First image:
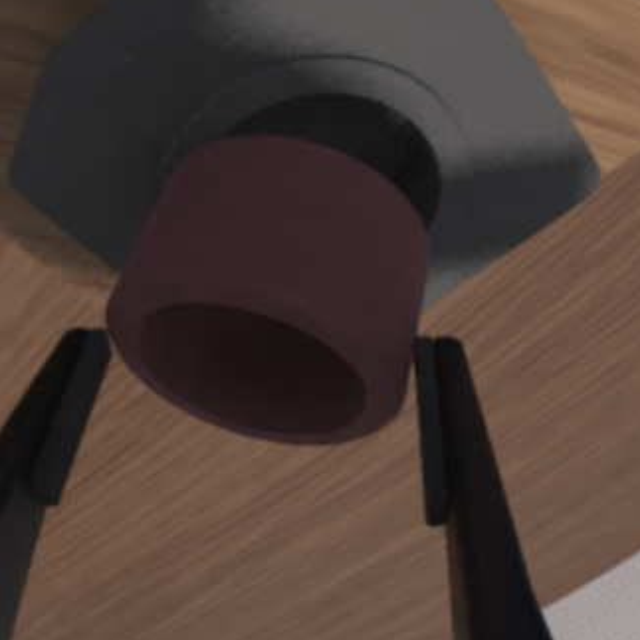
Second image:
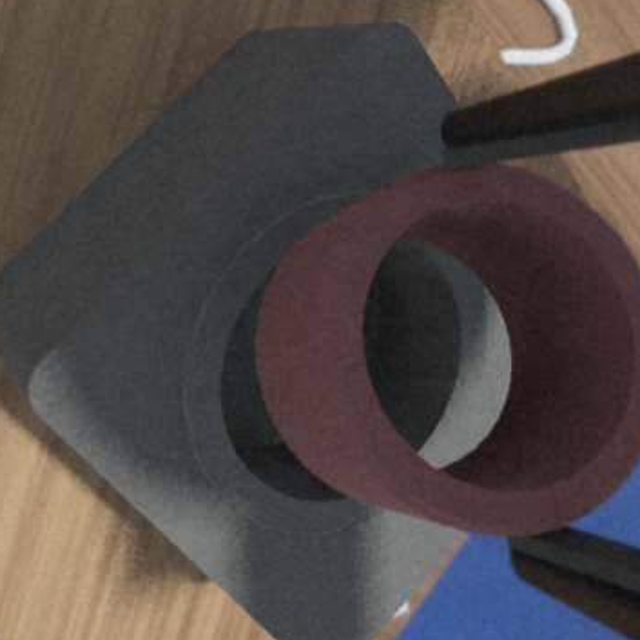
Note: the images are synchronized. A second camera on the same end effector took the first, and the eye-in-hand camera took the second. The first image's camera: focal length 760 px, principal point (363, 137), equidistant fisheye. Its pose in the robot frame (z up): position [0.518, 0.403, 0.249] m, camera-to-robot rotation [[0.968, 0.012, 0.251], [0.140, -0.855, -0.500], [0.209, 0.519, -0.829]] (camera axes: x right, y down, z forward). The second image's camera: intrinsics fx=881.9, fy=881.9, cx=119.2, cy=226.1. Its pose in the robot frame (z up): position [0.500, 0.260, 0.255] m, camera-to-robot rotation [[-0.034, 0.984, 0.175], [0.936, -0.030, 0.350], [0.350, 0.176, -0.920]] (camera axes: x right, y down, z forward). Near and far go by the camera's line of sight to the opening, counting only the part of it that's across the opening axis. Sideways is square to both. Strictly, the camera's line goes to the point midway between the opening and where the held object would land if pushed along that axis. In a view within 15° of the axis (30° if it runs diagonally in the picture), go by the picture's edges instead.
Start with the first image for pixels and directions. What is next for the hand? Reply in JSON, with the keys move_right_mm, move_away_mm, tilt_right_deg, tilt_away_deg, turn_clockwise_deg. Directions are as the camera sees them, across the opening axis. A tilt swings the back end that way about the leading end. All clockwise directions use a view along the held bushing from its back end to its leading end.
{"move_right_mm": 4.9, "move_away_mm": 2.7, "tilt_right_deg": 24, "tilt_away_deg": -6, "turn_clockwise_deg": 0}
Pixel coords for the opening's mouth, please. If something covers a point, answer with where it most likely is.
(318, 206)
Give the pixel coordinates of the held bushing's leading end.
(293, 240)
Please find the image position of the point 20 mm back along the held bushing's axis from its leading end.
(255, 353)
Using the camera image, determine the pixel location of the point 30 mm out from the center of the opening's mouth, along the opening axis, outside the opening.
(357, 344)
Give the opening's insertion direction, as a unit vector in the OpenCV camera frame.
[-0.21, -0.52, 0.83]
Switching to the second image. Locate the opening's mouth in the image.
(347, 368)
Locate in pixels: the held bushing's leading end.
(402, 352)
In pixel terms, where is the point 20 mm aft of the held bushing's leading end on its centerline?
(483, 343)
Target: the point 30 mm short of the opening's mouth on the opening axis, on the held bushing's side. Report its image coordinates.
(505, 455)
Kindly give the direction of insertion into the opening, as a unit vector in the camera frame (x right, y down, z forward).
[-0.35, -0.18, 0.92]
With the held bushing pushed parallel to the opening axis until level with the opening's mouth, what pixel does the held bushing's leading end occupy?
(357, 331)
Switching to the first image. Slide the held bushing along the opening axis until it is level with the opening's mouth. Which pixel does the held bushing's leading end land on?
(285, 200)
